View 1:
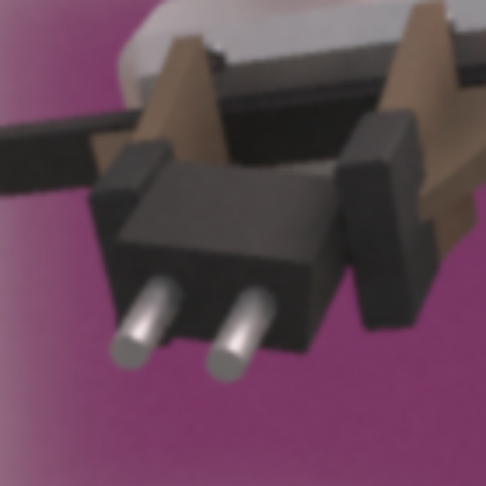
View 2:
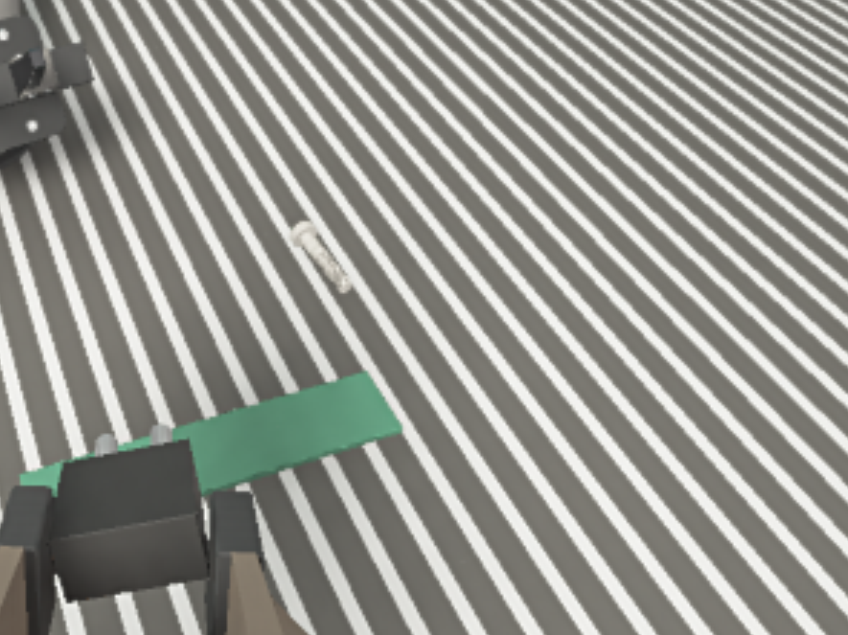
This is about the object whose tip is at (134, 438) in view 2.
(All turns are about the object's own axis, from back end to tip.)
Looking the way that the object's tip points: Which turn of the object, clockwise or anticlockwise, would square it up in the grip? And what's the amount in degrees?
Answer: clockwise, 13.2°
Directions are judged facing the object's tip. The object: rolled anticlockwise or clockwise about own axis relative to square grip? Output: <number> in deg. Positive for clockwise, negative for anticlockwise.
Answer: 13.2
